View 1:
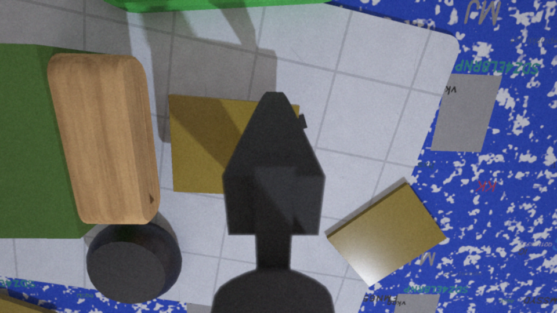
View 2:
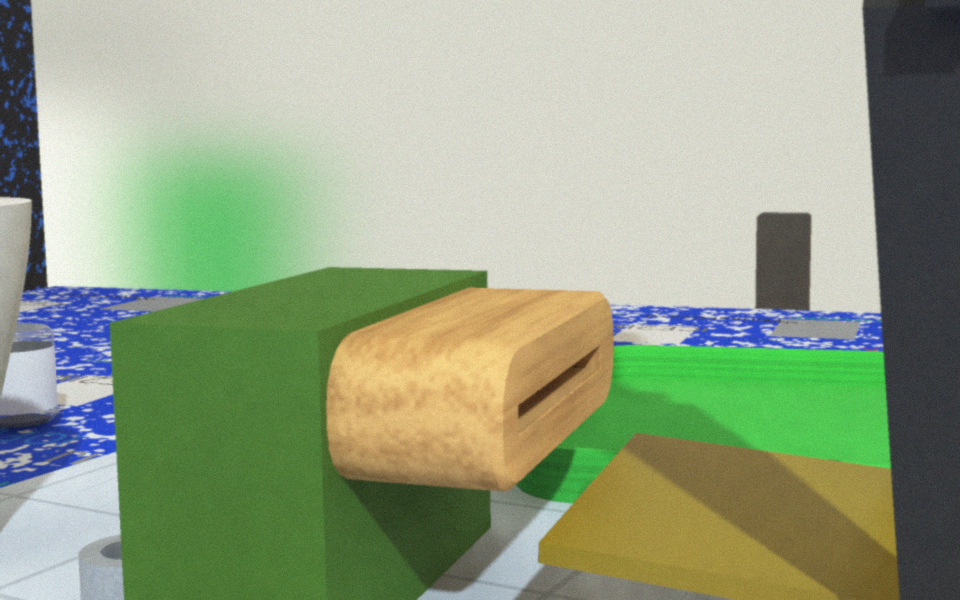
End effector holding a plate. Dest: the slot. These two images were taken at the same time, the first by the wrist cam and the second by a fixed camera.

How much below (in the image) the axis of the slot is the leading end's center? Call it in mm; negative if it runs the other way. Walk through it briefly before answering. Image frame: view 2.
Leading end at [591, 490], slot at [564, 385]
Gap along the axis ≈ 6.6 mm
Pushed straight in, it lands at [560, 488]
Its miss has a component of 102.9 px toward the bottom of the picture
Scale that way ≈ 4.96 px/mm
Offset = 102.9 / 4.96 = 20.7 mm
Answer: +20.7
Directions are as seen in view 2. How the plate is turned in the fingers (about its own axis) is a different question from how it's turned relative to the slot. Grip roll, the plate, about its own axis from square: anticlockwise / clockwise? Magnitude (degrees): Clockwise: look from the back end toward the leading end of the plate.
clockwise, 7°
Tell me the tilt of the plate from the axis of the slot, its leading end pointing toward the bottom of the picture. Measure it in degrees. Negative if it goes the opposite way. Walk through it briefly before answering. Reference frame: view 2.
Leading end at [591, 490]
50 mm back along its center line: [848, 531]
If it were straight, that would be at [851, 510]
The difference has a component of 20.5 px toward the bottom of the picture
At about 5.4 px/mm, that's 20.5 / 5.4 = 3.8 mm
Its back end leans asin(3.8 / 50) = 4° that way, so its leading end points toward the top of the picture
Answer: -4
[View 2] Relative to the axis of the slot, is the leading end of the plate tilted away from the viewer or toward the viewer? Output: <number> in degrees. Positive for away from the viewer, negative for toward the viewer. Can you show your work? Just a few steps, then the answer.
If it were straight, the plate would be seen about 77° from end-on
It's seen about 74° from end-on
Its back end leans 77 - 74 = 3° toward the viewer, so its leading end points away from the viewer
Answer: +3
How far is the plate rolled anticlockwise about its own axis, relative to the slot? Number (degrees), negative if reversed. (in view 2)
+5
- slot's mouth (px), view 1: [145, 148]
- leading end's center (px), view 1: [171, 145]
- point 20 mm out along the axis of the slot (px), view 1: [182, 148]
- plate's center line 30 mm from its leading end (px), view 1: [220, 148]
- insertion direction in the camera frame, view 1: [-1.00, -0.02, -0.03]
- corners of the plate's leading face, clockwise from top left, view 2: [635, 432], [634, 449], [537, 562], [538, 541]
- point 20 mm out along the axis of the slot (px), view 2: [662, 390]
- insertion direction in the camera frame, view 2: [-0.95, -0.03, 0.32]
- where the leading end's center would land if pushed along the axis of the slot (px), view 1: [161, 145]
